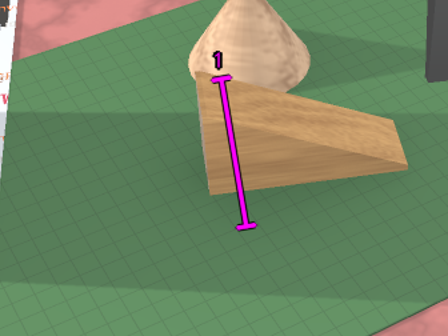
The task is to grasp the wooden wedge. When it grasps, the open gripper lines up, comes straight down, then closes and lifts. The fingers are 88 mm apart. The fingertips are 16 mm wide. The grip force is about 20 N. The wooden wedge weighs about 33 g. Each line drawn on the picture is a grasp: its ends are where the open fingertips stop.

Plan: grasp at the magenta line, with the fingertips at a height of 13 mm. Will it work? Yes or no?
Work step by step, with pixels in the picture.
Open fingertips: [221, 78] and [246, 226]
Way in: clear.
The fingers overlap it by 29 mm from their tips.
Width at the pads: 27 mm
Once gripped, the pads press on it head-on.
Weight: about 33 g
Center of mass: [275, 137], 18 mm horizontally from the middle of where it's gripped
The pads can hold that.
Answer: Yes
